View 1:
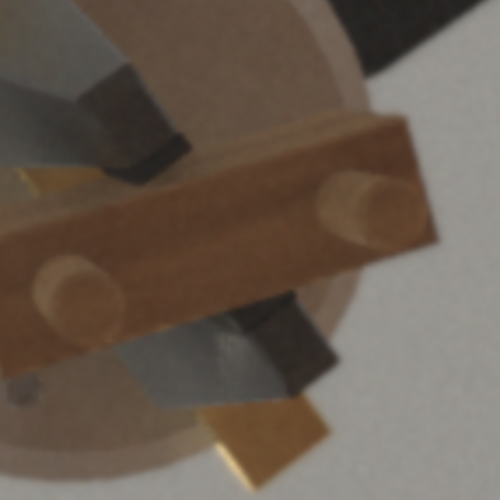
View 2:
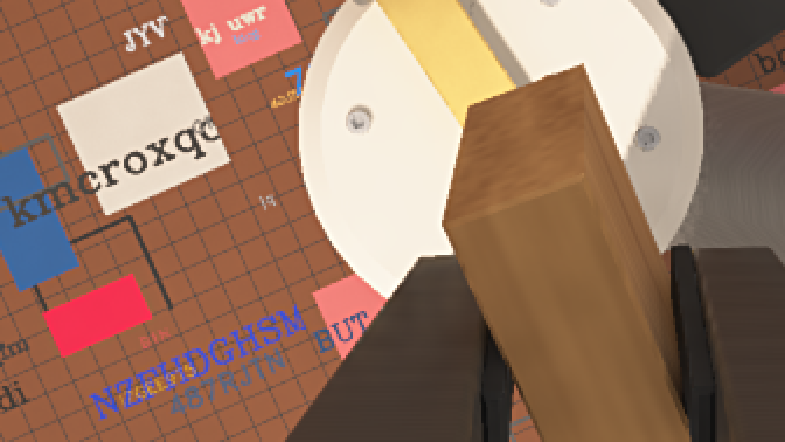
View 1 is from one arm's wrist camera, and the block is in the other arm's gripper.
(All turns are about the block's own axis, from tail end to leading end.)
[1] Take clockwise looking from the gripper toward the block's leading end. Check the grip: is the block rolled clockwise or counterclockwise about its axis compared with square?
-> Counterclockwise

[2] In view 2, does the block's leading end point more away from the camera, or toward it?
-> Away
